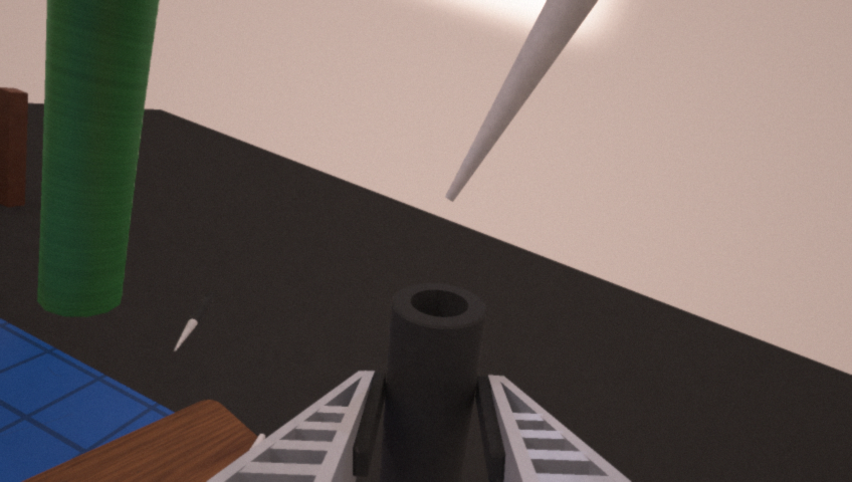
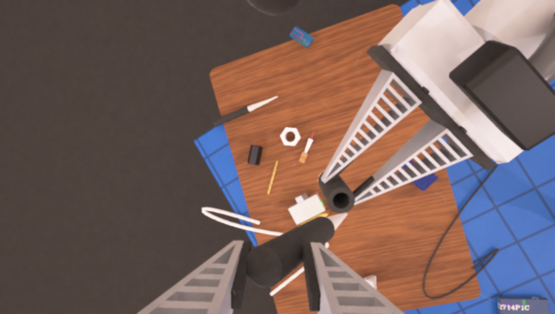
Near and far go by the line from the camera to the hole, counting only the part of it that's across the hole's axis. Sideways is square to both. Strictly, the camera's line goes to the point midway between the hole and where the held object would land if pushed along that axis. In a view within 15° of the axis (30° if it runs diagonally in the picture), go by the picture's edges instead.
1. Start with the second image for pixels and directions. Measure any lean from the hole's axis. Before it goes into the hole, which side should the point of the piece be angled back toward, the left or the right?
It should be angled back toward the left.
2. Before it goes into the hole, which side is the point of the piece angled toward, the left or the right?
It's angled toward the right.
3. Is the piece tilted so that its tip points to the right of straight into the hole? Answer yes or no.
yes
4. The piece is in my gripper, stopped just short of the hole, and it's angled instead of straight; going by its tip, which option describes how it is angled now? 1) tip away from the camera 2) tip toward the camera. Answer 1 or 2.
1
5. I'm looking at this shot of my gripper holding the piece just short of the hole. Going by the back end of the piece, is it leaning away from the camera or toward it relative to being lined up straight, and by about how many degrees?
Toward the camera, 23°
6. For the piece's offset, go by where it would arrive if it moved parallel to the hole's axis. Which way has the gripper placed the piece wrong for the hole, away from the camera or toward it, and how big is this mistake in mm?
Away from the camera, 0.7 mm.
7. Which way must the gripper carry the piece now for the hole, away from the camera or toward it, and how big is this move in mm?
Toward the camera, 0.7 mm.
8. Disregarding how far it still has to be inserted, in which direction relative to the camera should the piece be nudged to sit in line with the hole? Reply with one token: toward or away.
toward
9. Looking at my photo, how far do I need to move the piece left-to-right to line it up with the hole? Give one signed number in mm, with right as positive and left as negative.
+1.8 mm
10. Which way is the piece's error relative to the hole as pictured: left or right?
Left
